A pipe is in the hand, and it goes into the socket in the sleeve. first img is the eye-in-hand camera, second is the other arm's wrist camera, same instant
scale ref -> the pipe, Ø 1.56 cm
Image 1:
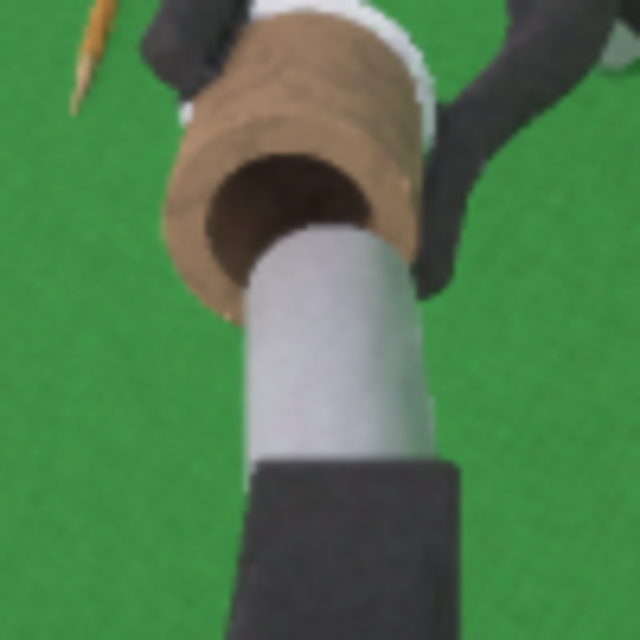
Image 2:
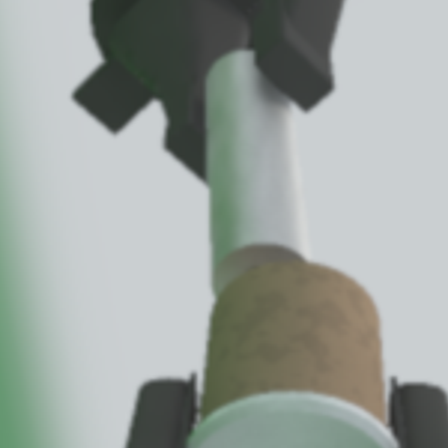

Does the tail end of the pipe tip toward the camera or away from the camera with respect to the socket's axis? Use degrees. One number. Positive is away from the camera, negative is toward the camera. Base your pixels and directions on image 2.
-1.5

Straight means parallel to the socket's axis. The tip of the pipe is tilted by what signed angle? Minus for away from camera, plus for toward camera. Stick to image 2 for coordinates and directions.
-1.5°
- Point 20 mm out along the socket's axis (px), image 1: [274, 336]
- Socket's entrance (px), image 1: [290, 230]

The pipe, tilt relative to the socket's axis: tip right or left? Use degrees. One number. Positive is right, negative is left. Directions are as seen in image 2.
5.0

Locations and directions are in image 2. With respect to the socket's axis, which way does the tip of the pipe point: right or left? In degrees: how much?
5.0° right

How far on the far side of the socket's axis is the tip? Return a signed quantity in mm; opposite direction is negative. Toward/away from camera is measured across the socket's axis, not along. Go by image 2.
-1.0

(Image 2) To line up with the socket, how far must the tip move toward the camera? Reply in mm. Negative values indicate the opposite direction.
-1.0
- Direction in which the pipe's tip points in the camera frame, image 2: [0.07, 0.64, -0.76]
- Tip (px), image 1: [331, 298]
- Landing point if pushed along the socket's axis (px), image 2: [260, 320]
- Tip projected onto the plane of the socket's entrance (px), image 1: [335, 255]
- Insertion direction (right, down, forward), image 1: [-0.03, -0.29, 0.96]
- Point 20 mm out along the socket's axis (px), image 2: [296, 243]
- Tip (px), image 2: [262, 283]
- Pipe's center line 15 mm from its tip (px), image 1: [337, 390]

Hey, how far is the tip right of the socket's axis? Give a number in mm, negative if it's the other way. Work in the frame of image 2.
-4.9

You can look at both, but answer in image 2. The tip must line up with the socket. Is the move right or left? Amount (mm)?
4.9 mm right
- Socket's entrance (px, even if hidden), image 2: [294, 326]
